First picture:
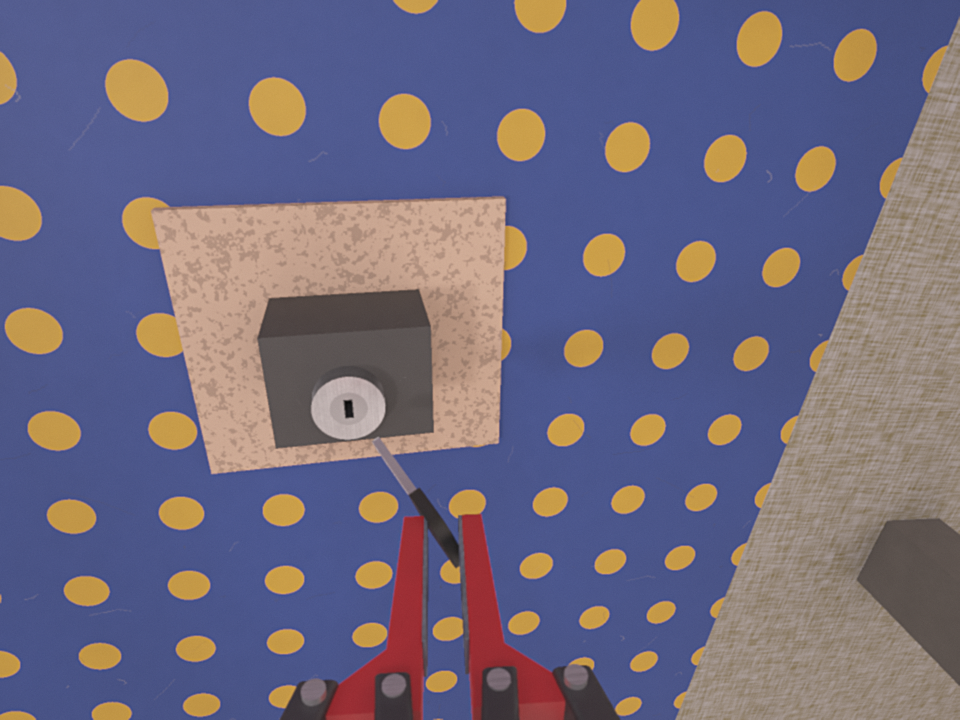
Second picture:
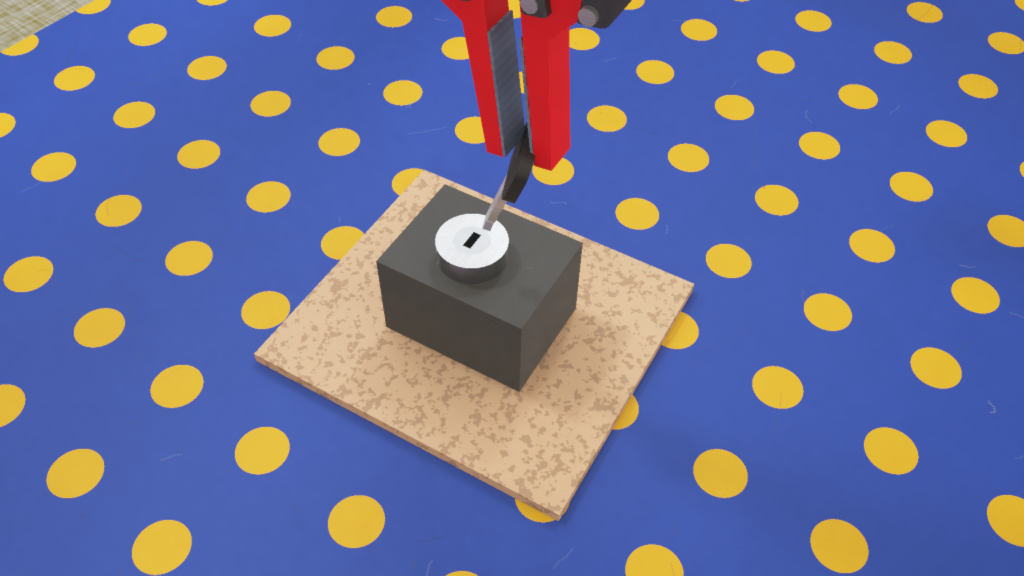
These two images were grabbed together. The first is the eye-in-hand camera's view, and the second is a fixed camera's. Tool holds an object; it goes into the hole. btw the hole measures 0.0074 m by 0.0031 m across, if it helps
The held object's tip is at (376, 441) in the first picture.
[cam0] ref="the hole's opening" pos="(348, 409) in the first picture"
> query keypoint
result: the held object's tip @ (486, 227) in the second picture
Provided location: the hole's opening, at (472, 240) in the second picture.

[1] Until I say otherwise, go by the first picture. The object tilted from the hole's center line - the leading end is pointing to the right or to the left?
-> Left
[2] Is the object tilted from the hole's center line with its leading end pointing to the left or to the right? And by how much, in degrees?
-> Left, 21°
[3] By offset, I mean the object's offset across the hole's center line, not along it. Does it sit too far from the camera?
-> Yes.
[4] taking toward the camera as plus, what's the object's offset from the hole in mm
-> -4.0 mm
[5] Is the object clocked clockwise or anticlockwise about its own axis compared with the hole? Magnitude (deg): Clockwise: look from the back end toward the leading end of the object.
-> Anticlockwise, 20°
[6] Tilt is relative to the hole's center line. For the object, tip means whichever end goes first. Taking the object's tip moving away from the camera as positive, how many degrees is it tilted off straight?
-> -6°
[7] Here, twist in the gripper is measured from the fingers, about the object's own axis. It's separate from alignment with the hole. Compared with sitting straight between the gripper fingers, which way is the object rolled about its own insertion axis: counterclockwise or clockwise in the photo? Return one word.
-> counterclockwise
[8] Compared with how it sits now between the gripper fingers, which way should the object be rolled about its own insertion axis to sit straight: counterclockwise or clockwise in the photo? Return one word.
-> clockwise
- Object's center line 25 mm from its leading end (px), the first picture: (409, 488)
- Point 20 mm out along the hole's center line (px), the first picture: (349, 441)
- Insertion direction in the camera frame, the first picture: [-0.20, -0.44, 0.87]
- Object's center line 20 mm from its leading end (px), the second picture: (501, 198)
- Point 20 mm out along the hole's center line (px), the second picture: (470, 198)
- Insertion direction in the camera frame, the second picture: [-0.02, 0.64, 0.77]
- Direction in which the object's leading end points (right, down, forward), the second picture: [-0.27, 0.39, 0.88]
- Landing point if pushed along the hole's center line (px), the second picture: (486, 257)
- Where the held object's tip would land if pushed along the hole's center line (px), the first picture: (373, 417)
